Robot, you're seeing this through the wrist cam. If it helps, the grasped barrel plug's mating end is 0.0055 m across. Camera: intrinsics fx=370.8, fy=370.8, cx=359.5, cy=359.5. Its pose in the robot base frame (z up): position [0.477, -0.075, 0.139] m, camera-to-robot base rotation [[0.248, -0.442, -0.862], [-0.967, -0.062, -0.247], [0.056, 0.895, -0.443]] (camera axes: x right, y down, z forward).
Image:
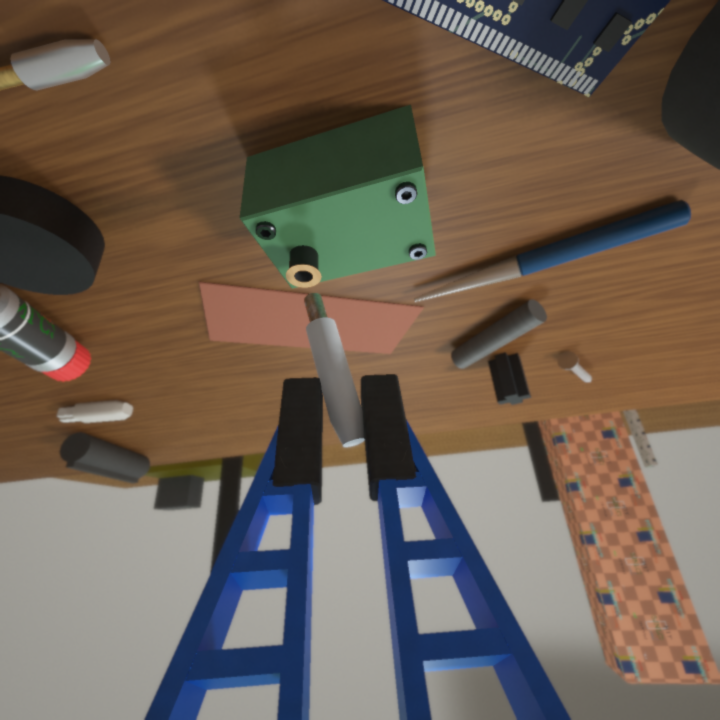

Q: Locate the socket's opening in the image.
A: [303, 276]

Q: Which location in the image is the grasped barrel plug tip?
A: [312, 296]

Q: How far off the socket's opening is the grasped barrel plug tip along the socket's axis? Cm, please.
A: 0.83 cm

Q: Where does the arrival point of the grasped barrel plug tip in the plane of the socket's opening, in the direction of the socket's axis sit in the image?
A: [312, 274]

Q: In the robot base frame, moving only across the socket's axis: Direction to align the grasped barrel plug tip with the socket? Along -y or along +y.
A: +y

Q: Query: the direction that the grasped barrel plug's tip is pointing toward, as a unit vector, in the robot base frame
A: [-0.05, 0.22, -0.97]

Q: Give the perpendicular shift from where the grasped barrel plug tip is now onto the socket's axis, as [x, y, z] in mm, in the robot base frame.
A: [-1.2, 2.5, 0.0]

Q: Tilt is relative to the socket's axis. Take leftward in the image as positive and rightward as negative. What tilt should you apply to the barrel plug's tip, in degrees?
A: -13°

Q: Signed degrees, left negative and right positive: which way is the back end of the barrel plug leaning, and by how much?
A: +13°
